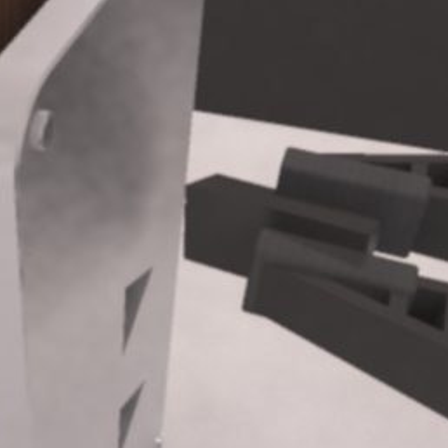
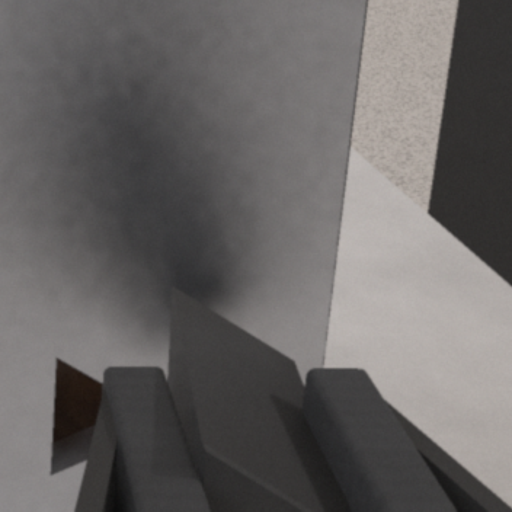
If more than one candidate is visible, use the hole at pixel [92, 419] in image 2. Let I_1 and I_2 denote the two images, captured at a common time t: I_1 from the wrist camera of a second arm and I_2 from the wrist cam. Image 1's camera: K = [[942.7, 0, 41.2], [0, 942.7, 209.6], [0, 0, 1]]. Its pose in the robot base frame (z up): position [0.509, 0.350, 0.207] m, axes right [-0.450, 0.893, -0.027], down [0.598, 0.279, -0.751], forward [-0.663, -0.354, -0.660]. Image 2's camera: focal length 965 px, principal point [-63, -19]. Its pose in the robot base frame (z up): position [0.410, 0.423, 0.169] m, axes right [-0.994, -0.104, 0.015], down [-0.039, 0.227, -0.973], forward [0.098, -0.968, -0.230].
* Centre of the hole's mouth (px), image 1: [134, 304]
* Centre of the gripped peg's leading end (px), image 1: [194, 205]
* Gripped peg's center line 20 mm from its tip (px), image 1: [307, 237]
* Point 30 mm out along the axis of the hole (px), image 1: [302, 354]
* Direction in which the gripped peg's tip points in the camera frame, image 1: [-0.87, -0.27, 0.41]
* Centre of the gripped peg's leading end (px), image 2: [210, 352]
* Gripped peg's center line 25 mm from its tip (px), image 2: [242, 493]
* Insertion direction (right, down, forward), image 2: [0.06, -0.23, 0.97]
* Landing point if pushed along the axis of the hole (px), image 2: [200, 325]
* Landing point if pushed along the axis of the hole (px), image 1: [162, 196]

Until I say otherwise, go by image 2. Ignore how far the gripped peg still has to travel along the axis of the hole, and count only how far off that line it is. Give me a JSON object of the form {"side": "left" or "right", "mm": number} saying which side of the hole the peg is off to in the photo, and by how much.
{"side": "right", "mm": 16.5}

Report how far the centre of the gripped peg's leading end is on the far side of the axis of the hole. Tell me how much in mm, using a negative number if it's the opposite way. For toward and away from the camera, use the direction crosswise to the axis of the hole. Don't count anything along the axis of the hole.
-10.8

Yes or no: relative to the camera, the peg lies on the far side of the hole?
No

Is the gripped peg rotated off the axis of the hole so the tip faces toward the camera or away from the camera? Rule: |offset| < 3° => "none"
Away
